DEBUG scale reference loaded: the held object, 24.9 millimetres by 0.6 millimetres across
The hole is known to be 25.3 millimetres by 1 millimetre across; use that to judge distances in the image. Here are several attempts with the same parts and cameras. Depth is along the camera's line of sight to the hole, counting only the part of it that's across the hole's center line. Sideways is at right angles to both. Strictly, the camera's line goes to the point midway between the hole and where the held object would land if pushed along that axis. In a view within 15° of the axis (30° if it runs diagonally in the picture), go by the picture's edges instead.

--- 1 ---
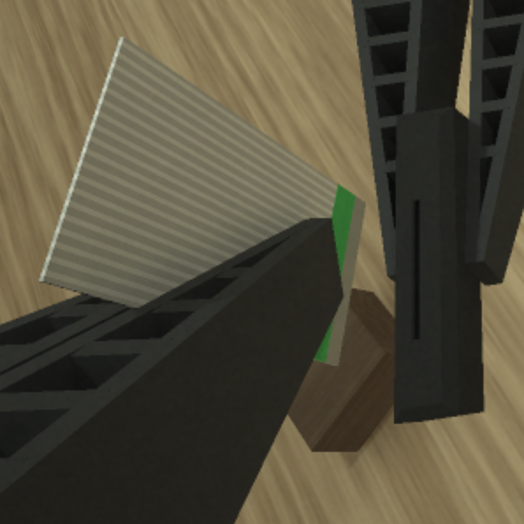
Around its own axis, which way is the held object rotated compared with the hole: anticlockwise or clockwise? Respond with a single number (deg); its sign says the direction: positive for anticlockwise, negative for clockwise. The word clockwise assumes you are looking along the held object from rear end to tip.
-6

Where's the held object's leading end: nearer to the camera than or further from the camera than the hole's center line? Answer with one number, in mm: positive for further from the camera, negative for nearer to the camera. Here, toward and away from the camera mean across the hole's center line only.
-2.3

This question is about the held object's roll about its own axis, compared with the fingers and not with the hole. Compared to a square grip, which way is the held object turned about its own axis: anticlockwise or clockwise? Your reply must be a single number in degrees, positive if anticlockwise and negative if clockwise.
0

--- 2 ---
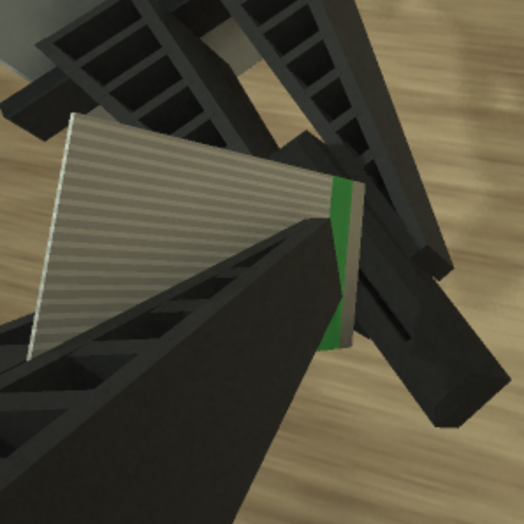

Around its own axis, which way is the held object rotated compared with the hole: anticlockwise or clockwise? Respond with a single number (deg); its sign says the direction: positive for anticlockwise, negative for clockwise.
-41

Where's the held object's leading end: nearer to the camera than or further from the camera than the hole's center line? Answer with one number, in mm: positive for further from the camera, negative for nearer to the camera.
-2.1

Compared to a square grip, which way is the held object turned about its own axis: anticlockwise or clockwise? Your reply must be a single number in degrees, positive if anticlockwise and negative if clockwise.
0

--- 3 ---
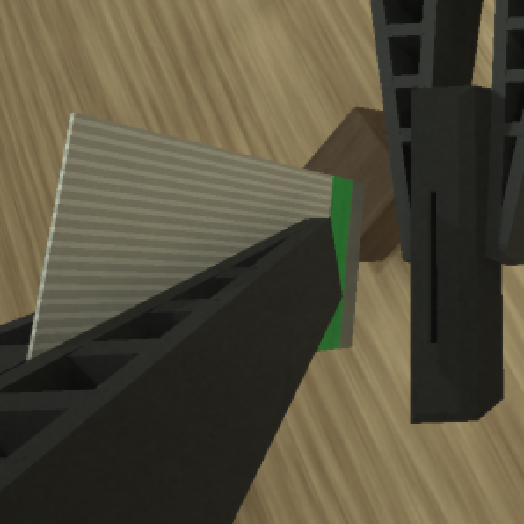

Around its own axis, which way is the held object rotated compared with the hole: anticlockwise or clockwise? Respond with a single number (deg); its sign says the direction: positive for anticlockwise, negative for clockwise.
0

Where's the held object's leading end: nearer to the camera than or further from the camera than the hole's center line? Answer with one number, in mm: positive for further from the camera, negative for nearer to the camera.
+5.6

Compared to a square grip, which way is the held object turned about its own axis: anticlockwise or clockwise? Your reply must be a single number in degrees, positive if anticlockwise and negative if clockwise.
0

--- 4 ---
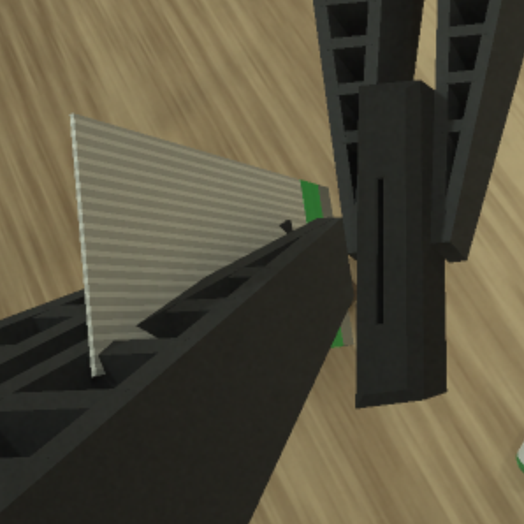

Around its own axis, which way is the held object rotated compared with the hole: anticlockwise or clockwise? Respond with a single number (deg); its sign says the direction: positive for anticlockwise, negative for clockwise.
+10

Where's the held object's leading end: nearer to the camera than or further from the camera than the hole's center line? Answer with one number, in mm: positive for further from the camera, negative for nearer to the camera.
-1.1

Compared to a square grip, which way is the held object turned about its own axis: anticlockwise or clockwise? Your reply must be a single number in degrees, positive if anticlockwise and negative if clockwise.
+14

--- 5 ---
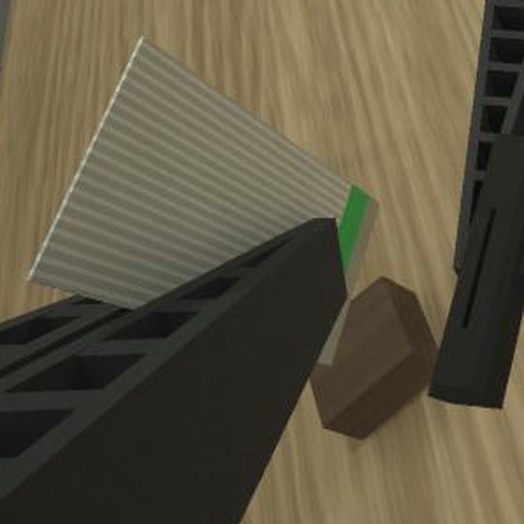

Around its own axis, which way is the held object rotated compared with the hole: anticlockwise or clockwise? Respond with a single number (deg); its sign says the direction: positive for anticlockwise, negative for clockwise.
0

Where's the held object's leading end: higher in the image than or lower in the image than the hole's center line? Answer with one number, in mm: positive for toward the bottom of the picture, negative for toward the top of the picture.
+14.8

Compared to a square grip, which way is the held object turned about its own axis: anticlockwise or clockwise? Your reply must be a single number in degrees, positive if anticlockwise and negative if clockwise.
-8

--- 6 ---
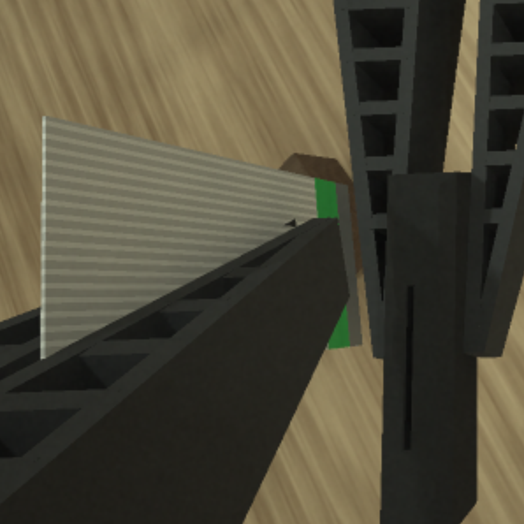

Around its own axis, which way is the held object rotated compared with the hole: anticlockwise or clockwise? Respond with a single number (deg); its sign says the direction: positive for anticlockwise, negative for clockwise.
+11

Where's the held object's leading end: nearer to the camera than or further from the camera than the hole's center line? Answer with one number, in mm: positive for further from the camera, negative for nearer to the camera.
+0.4

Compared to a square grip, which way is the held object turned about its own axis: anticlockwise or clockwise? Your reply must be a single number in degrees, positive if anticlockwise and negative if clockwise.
+11

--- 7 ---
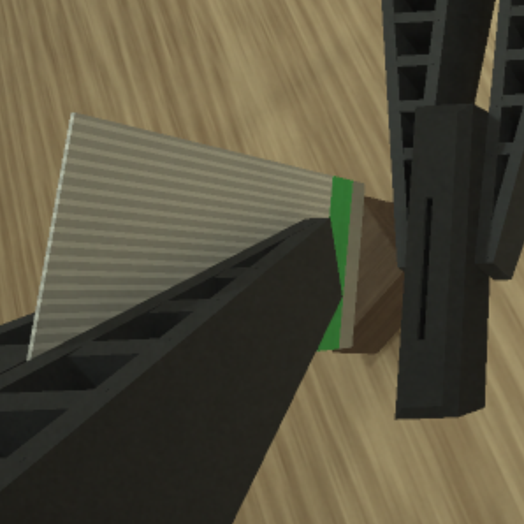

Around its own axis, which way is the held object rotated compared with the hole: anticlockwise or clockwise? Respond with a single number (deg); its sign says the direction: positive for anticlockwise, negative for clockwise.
0

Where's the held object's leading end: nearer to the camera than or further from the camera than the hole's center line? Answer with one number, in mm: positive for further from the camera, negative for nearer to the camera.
0.0

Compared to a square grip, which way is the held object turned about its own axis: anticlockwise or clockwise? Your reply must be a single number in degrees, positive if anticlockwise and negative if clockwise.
0

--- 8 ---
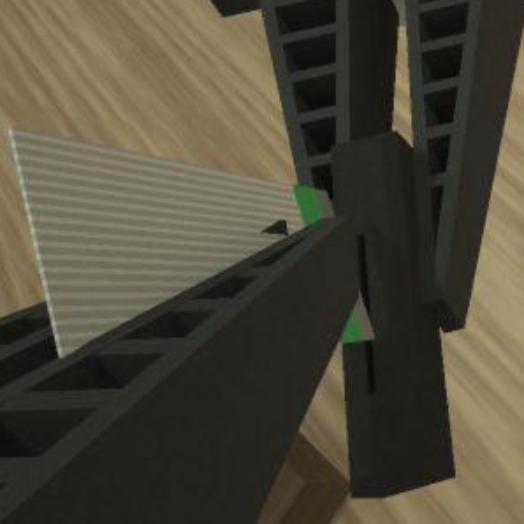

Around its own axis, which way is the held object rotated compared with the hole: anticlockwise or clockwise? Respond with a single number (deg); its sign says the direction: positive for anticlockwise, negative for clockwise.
+10

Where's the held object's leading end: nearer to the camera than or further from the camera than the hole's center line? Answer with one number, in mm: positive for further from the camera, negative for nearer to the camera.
+4.1

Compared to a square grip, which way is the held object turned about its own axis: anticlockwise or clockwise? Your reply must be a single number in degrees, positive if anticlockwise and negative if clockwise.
+23
